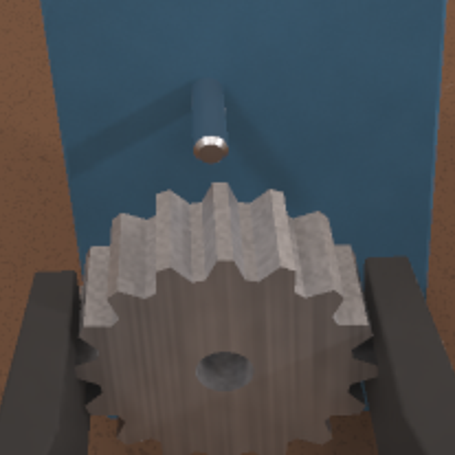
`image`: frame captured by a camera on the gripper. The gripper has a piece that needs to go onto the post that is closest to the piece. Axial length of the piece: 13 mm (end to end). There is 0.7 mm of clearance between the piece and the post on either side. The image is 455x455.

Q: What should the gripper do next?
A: Move the piece 0.0046 m to the far side. Then push it straight on.
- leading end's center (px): (219, 289)
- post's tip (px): (211, 153)
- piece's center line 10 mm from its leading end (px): (223, 351)
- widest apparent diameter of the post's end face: 25 px
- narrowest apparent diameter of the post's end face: 19 px
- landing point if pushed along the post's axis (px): (209, 132)
